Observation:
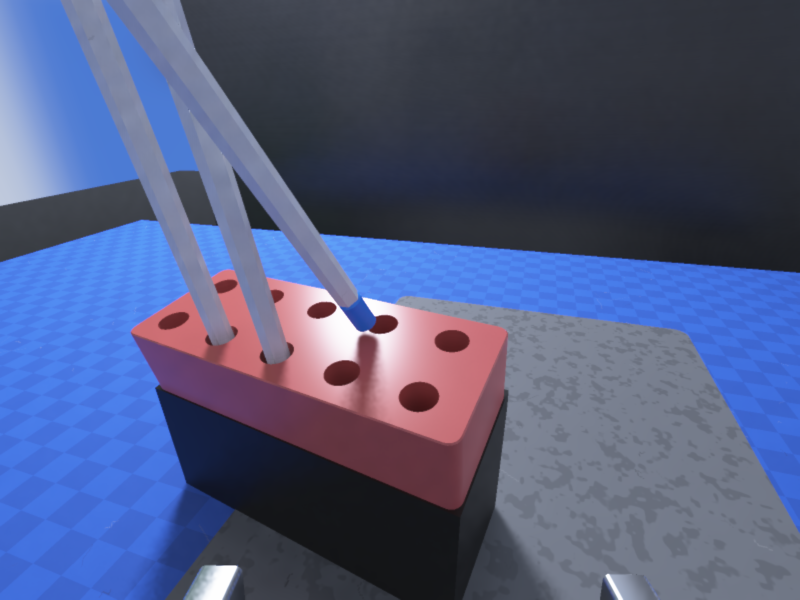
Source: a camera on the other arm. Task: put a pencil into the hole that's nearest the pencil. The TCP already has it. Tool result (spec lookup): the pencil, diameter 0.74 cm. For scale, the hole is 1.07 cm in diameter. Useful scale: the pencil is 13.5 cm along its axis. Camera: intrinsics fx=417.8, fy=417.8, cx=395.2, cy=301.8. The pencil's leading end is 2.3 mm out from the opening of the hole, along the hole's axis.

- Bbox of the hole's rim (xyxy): [366, 314, 398, 334]
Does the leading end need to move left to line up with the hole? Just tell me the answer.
No
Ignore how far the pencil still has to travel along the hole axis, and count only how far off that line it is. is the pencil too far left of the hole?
yes
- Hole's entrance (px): (382, 324)
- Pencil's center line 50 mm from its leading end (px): (280, 203)
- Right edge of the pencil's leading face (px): (374, 321)
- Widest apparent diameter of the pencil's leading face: 17 px
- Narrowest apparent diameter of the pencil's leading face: 12 px
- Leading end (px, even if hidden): (366, 324)
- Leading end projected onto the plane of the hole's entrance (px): (367, 329)
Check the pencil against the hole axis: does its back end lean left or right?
Left
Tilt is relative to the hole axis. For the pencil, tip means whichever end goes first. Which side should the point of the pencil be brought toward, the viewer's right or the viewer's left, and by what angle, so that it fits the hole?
The viewer's left, 17.6°
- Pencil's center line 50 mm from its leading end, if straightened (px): (340, 168)
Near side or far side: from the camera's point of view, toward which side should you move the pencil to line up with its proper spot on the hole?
Far side
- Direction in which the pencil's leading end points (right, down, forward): [0.36, 0.61, 0.71]
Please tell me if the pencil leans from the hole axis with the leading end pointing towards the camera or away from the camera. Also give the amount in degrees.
Away, 12.6 degrees
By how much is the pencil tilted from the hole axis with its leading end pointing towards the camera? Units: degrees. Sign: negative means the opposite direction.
-12.6
